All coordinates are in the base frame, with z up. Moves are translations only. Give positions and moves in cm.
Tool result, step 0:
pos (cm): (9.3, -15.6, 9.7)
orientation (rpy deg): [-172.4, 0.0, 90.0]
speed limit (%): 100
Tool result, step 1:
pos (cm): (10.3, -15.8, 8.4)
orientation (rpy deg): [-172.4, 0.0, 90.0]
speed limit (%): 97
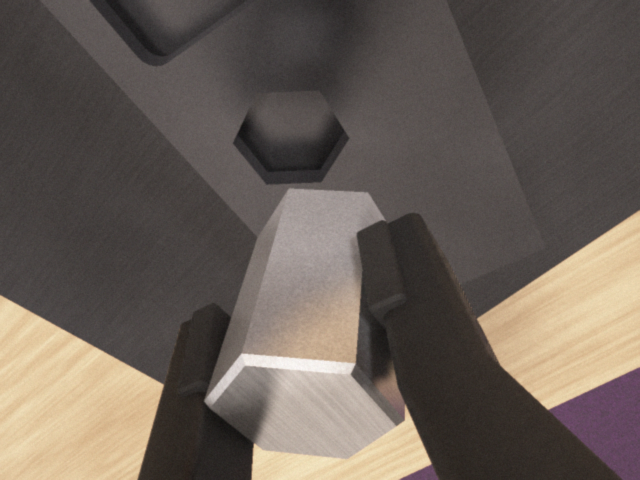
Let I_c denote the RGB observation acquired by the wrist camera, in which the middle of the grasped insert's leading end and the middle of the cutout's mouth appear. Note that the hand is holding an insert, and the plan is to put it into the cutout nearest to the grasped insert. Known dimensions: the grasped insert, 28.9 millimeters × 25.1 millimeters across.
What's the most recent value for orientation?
[-172.4, 0.0, 90.0]

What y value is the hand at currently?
-15.8
